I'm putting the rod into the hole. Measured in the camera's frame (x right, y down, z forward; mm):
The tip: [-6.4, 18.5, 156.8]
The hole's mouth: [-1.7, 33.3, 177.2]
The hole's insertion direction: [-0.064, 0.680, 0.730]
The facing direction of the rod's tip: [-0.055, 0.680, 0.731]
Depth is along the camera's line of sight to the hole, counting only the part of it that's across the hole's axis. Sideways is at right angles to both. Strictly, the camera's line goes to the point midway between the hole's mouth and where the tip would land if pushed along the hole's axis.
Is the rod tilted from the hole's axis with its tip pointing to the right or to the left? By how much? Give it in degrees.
0°
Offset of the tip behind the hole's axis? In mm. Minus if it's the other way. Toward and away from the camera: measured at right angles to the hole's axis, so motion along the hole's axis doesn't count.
-3.4
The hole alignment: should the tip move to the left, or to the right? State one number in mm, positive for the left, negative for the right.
-6.1
